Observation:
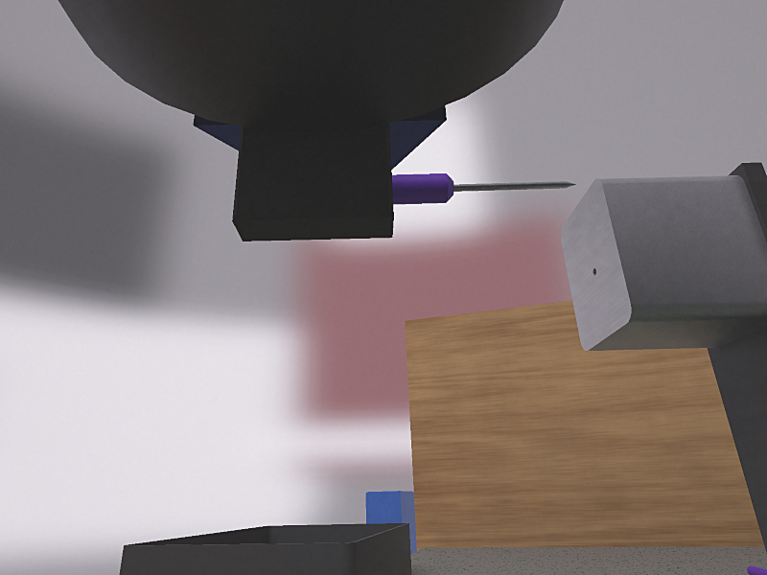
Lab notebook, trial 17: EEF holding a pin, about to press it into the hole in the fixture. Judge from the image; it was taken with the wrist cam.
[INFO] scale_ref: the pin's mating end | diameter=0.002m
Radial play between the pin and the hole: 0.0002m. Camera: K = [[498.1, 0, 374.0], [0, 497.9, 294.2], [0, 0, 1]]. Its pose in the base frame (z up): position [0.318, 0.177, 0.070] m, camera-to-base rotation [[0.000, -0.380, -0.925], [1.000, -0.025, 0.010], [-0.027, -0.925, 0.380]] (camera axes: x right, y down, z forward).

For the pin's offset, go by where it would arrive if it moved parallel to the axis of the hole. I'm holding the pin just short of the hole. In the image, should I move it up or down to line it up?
down
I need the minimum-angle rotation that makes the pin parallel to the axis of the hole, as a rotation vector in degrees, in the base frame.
[0, 0, 0]
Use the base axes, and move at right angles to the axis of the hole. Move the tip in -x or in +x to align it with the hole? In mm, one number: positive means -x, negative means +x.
27.7
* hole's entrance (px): [594, 271]
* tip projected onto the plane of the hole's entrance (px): [623, 183]
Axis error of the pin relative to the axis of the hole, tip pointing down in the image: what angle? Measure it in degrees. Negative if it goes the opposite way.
0
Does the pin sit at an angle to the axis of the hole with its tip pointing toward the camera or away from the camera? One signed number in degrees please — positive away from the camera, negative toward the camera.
0
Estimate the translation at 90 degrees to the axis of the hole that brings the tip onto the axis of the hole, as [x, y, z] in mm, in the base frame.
[-27.7, 0.0, -15.1]
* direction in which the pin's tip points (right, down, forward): [1.00, -0.03, 0.01]
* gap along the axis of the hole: 14.0 mm
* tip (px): [575, 184]
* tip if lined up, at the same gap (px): [552, 272]
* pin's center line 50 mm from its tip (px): [401, 189]
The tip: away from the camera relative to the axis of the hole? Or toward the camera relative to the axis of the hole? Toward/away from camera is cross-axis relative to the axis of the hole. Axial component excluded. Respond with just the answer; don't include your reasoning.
toward
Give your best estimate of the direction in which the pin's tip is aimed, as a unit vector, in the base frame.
[0.00, 1.00, 0.01]
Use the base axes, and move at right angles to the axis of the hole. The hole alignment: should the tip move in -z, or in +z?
-z
